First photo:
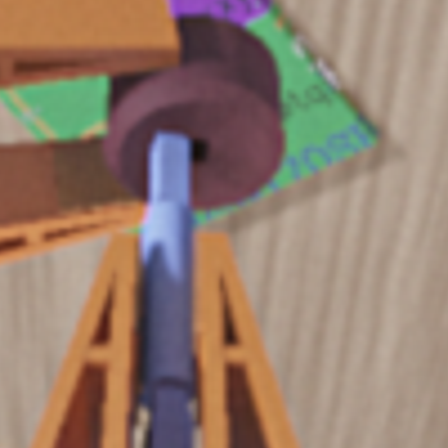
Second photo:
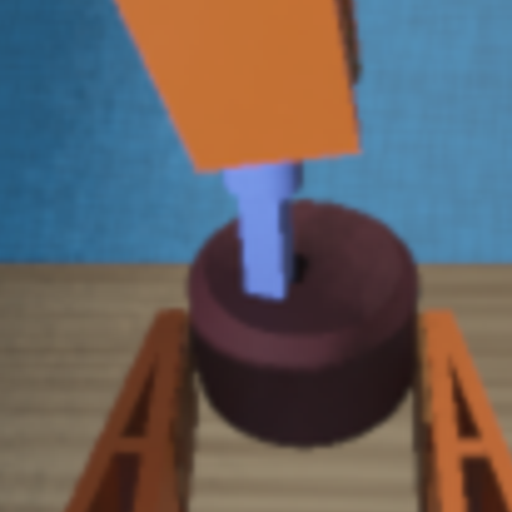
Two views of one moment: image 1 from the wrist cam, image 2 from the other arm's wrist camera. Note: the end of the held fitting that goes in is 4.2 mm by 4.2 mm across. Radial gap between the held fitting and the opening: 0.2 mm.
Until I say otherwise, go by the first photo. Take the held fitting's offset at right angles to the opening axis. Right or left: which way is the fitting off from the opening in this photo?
It's off to the left.

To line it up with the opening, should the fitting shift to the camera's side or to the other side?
the other side

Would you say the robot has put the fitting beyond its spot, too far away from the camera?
No
